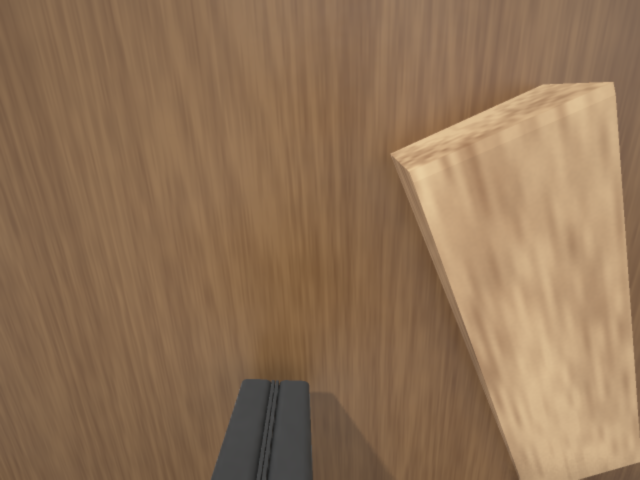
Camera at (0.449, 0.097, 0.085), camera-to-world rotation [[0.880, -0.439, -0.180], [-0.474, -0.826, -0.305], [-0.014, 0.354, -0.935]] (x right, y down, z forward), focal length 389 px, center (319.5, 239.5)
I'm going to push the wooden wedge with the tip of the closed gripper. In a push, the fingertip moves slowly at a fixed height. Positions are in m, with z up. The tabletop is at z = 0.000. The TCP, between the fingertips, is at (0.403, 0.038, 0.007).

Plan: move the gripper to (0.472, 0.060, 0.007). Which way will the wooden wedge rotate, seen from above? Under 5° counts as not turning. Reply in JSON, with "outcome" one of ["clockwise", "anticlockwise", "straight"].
{"outcome": "clockwise"}
